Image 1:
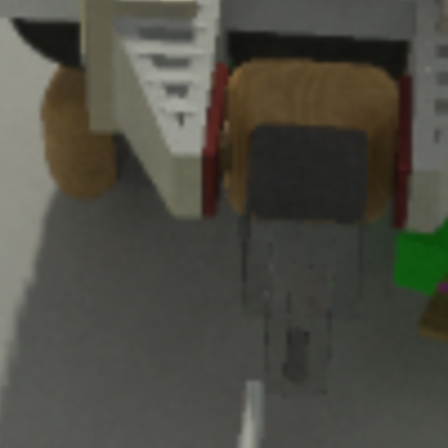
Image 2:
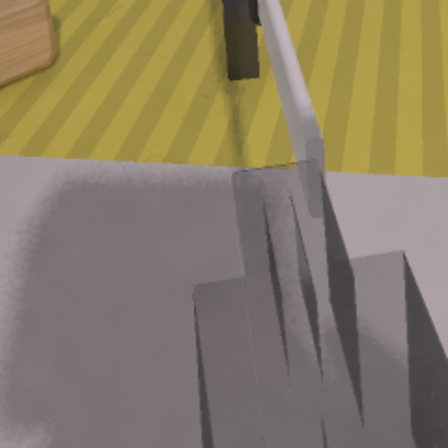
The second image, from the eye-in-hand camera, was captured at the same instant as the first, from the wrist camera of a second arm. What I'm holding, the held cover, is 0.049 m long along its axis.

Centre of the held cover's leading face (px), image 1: [296, 356]
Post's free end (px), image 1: [254, 406]
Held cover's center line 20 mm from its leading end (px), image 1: [303, 249]
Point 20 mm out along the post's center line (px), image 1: [265, 294]
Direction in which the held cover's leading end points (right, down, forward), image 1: [-0.08, 0.67, -0.74]
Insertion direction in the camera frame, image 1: [-0.09, 0.67, -0.74]
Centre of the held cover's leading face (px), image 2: [281, 238]
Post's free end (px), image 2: [316, 178]
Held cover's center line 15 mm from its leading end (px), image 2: [307, 358]
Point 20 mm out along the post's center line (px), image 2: [354, 314]
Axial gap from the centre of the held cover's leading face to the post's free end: 9 mm
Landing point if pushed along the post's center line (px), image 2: [270, 183]
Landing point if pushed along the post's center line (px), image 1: [292, 407]

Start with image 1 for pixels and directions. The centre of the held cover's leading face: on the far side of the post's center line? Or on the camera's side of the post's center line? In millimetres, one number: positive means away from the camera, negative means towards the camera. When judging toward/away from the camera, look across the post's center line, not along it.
0

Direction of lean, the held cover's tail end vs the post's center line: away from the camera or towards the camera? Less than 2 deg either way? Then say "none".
none

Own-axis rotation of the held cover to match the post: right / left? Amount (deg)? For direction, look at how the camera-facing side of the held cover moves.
2 deg left

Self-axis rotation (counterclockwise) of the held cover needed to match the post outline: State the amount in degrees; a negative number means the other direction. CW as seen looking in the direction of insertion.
-2

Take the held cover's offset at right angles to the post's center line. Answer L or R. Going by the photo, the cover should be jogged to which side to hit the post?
L

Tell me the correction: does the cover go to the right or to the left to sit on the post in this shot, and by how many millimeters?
To the left, 5 millimeters

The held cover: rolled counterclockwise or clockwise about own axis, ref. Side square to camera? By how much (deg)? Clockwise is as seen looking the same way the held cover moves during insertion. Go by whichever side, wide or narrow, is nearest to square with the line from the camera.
1 deg clockwise

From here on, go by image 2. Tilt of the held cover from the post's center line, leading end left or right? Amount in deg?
1 deg left
